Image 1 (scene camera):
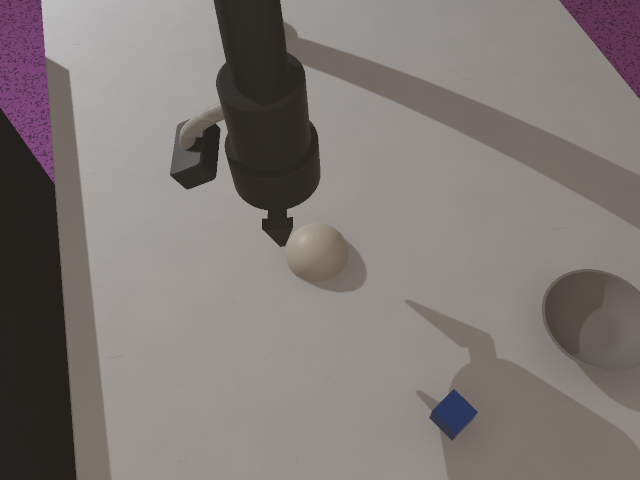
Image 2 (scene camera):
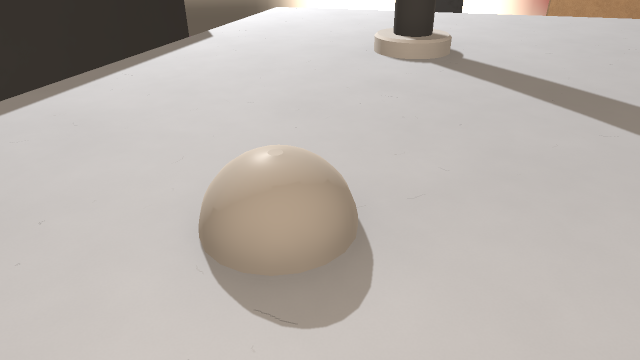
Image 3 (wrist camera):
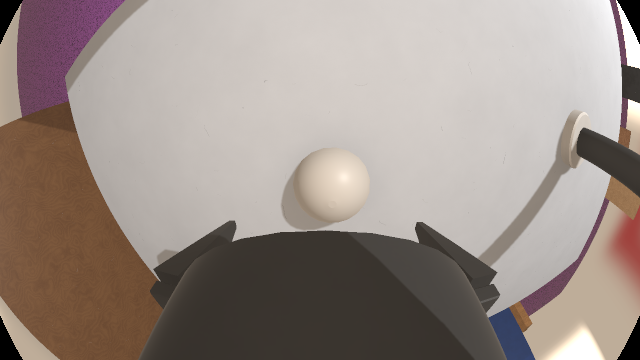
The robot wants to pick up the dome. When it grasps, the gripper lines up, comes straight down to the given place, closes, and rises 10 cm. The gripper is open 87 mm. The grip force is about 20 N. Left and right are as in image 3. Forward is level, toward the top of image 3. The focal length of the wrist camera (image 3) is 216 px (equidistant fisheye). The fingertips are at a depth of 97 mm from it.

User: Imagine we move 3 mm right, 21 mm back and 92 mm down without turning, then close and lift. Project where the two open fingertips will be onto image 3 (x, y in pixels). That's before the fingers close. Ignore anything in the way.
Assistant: (280, 181) and (378, 181)

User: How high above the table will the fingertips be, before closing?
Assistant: 13 mm

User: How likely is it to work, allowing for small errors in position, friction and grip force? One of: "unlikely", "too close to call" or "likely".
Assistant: too close to call

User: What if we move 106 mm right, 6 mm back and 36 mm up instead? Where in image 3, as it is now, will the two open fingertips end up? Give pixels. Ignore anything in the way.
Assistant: (475, 285) and (567, 251)

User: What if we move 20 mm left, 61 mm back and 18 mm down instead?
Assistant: (238, 274) and (358, 279)
